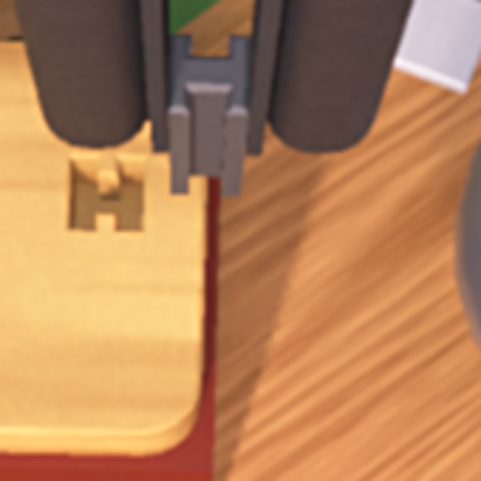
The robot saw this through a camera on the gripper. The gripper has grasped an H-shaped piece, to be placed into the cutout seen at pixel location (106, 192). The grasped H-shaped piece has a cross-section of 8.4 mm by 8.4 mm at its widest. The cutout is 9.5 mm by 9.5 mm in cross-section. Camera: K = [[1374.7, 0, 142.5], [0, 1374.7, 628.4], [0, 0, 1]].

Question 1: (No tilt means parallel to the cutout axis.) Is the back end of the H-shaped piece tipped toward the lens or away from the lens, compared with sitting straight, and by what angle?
Toward the lens, 5°

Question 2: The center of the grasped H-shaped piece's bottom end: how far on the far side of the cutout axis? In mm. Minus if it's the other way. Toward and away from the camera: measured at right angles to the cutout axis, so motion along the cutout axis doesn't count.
-2

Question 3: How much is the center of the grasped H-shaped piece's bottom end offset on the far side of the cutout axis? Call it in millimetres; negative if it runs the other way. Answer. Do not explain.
-2

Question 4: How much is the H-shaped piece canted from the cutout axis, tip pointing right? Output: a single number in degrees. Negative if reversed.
1

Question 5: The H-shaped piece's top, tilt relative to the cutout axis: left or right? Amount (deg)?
Left, 1°

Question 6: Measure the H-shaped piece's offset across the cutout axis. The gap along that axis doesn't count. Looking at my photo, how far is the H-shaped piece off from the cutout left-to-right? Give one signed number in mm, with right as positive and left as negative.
+12 mm

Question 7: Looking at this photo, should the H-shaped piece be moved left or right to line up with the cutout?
It should be moved left.

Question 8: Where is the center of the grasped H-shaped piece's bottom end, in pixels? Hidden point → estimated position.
(206, 163)

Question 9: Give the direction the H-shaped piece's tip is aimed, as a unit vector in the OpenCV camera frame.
[0.03, 0.04, 1.00]

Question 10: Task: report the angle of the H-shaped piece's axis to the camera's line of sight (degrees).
21°

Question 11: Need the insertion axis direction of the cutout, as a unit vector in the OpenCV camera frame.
[0.02, 0.12, 0.99]

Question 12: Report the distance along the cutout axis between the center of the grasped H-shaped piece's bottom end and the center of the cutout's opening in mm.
11 mm

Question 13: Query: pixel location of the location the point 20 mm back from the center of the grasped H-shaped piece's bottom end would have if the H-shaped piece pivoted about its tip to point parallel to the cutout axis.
(210, 76)

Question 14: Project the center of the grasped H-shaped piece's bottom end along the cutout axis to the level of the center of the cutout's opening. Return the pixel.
(204, 201)
